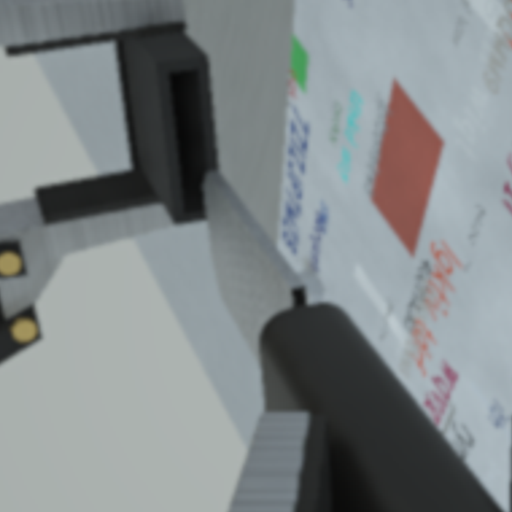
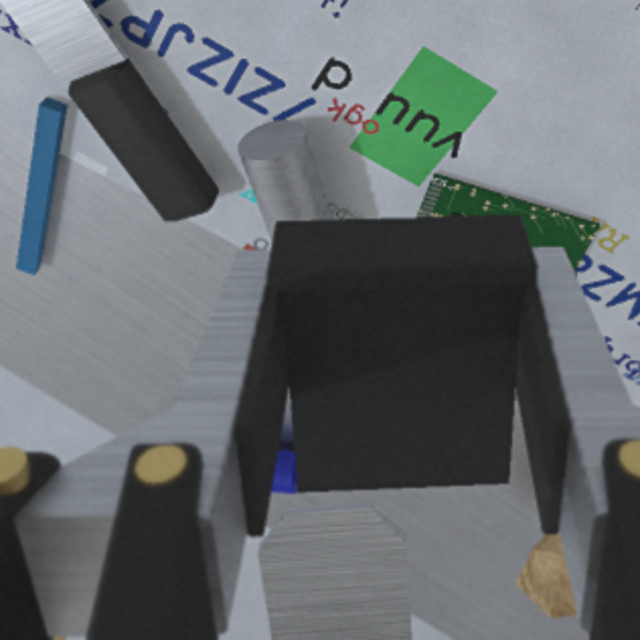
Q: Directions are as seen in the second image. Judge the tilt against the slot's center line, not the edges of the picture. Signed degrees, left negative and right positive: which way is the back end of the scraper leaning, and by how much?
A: +2°

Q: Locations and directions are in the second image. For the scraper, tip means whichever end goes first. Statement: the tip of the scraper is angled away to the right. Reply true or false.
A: false

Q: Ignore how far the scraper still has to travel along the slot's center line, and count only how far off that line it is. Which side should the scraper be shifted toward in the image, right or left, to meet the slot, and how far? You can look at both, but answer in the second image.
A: Right, 11.7 mm

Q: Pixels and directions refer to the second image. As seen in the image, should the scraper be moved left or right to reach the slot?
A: Right
